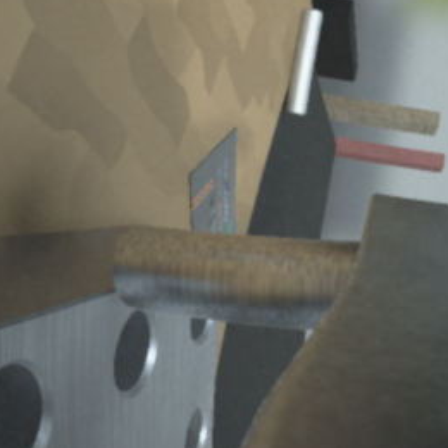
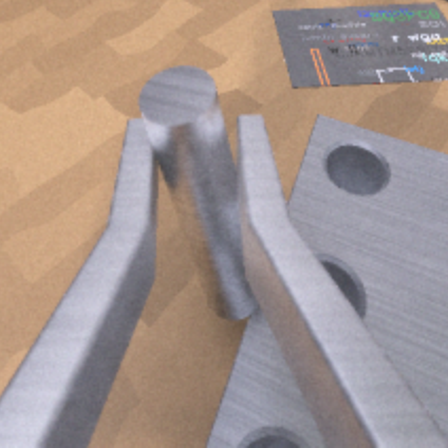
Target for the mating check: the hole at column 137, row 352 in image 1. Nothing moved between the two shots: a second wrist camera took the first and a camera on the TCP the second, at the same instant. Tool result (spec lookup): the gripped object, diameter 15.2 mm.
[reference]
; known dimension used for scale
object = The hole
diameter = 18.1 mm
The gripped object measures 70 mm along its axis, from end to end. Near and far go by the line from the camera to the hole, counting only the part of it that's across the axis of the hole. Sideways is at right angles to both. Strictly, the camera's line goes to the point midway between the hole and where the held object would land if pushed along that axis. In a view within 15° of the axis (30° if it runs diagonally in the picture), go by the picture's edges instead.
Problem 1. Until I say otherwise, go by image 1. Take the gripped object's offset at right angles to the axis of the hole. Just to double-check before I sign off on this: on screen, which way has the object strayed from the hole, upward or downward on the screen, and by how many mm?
Upward, 16.5 mm

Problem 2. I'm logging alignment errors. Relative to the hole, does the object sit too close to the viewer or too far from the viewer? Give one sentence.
It sits too close to the viewer.

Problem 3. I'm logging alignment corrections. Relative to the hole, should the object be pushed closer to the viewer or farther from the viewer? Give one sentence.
It should be pushed farther from the viewer.

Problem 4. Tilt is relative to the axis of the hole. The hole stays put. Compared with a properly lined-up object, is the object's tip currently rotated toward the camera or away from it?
The tip is rotated 7° away from the camera.

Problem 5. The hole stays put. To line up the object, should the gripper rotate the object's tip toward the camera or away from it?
Rotate the tip 7° toward the camera.

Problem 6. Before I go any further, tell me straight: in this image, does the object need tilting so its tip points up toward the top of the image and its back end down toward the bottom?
Yes
